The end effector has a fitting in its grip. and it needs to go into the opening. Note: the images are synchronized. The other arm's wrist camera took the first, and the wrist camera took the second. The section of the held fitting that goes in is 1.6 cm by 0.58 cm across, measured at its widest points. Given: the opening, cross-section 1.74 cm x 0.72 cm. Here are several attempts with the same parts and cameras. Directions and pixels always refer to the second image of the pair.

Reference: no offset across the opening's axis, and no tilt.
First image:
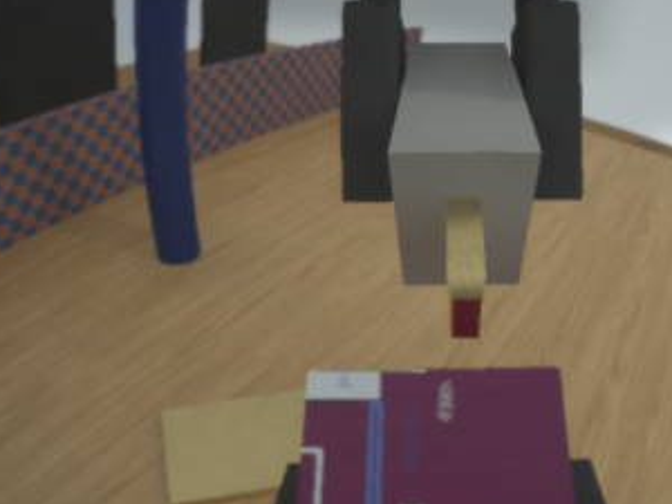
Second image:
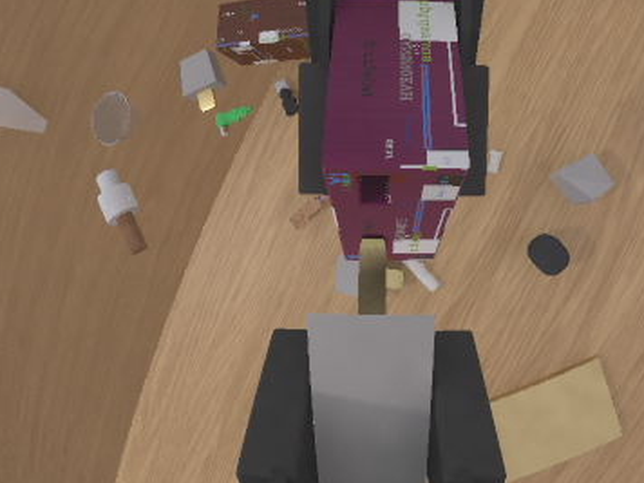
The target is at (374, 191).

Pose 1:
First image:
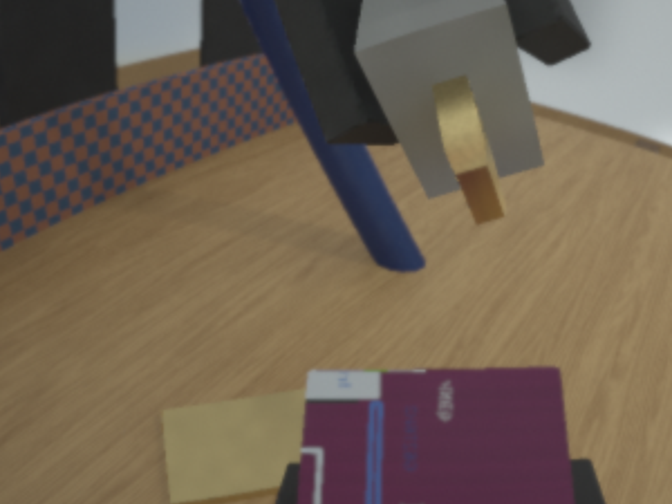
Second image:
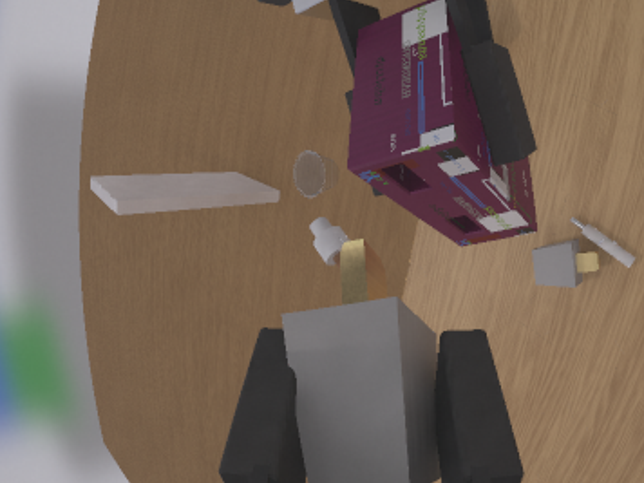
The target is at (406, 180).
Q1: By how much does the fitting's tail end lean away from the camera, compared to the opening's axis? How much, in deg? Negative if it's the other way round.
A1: -5

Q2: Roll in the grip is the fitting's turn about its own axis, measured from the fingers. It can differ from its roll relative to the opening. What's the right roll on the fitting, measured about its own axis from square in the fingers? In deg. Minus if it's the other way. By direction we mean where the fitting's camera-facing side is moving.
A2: -18

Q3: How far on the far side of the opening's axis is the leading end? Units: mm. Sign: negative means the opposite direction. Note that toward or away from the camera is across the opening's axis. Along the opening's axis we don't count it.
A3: -12.6

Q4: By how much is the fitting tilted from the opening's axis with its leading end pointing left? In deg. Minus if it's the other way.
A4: 6
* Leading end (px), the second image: (362, 250)
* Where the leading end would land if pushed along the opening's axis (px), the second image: (367, 157)
